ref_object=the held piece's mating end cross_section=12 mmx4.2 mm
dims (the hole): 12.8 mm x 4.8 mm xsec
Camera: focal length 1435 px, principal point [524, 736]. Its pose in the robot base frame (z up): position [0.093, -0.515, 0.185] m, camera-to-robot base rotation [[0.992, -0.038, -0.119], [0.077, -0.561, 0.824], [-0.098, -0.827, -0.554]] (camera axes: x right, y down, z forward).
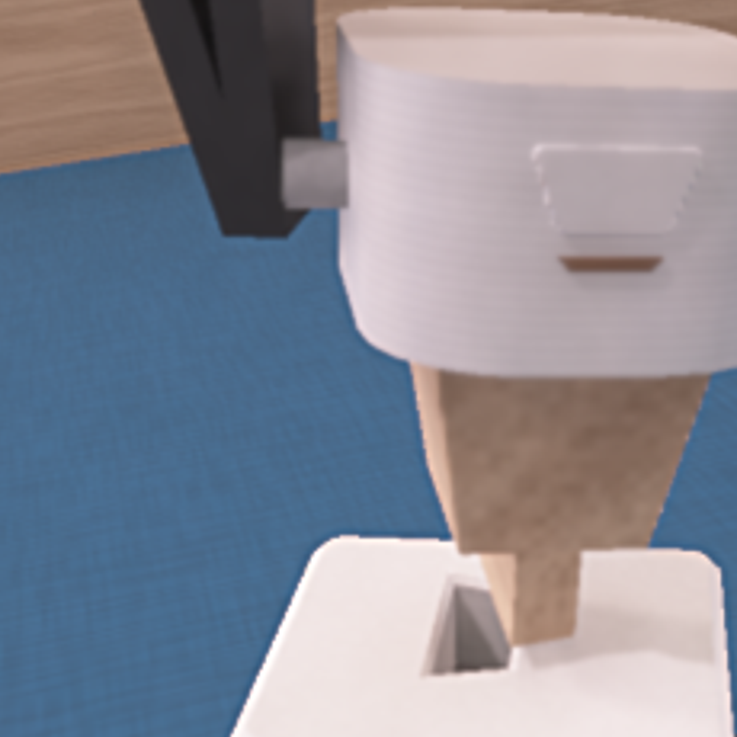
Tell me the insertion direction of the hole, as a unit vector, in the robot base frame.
[-0.10, -0.01, -0.99]
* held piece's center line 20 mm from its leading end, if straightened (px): [528, 289]
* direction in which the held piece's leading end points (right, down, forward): [-0.05, 0.84, 0.54]
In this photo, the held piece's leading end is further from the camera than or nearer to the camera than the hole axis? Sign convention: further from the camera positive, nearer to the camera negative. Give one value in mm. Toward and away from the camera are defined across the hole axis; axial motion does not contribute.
-0.8
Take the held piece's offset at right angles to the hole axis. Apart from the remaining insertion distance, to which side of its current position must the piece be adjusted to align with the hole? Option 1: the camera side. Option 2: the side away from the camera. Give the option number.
2
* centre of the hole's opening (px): [478, 623]
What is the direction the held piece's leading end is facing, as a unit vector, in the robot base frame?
[-0.15, -0.03, -0.99]
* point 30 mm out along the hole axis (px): [472, 133]
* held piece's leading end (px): [526, 603]
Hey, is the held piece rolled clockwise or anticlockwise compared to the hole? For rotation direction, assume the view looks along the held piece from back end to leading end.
anticlockwise
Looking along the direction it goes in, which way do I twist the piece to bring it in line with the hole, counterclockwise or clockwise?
Twist it 15.2° clockwise.
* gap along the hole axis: 1.9 mm
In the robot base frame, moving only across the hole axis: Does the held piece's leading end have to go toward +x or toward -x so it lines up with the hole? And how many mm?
3.1 mm -x
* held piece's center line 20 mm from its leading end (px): [545, 288]
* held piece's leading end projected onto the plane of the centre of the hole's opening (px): [526, 629]
